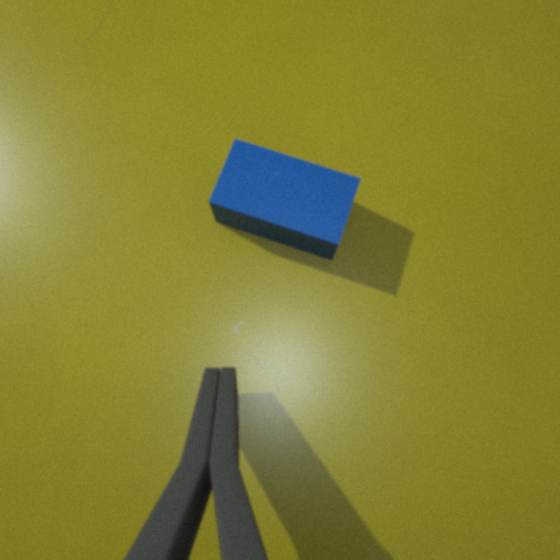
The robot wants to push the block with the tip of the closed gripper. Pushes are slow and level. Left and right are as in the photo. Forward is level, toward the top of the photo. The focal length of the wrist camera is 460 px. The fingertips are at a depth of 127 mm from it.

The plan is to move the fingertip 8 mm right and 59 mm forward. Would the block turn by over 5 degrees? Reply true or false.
true
